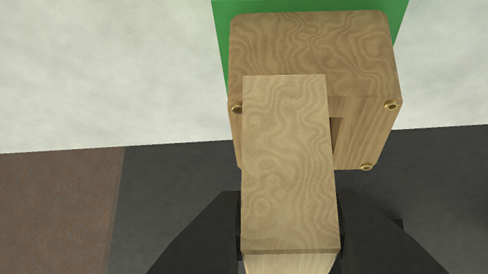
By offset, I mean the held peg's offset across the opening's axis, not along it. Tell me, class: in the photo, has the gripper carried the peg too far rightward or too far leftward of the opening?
It has carried it too far leftward.

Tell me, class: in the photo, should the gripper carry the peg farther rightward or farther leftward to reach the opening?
It should carry it farther rightward.

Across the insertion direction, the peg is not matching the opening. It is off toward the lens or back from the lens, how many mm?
Toward the lens, 40.0 mm.
